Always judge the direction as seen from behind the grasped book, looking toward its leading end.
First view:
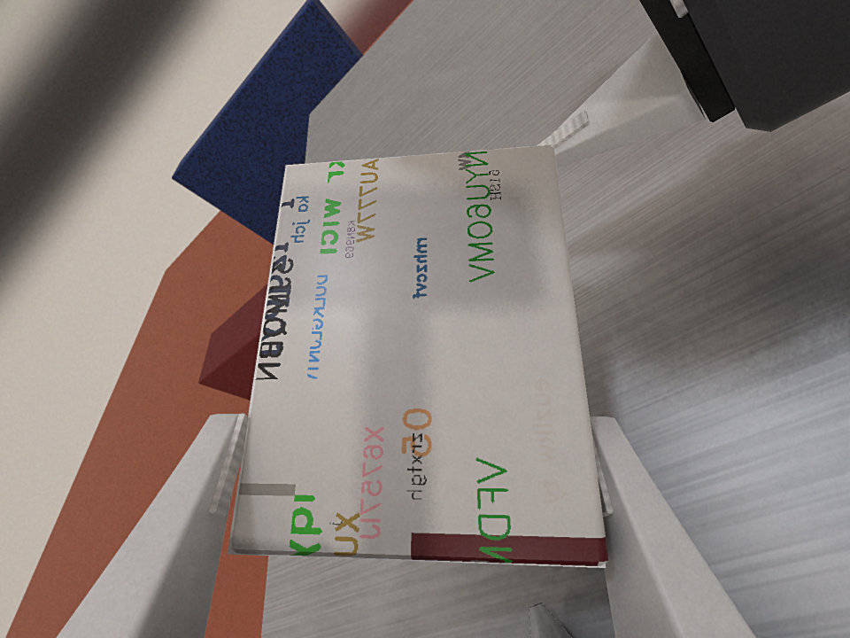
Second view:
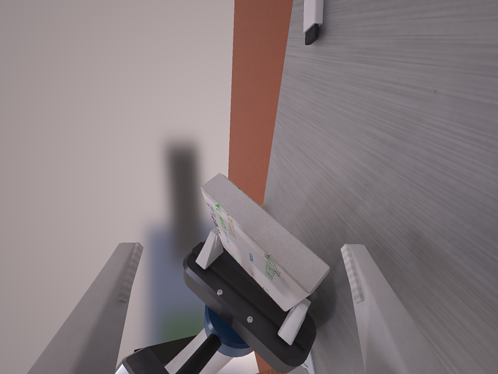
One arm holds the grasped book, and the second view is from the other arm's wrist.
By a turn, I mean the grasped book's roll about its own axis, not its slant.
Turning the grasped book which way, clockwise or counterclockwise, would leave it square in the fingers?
clockwise
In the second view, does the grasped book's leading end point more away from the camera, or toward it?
toward
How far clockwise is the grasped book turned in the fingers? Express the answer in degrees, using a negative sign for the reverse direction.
-8
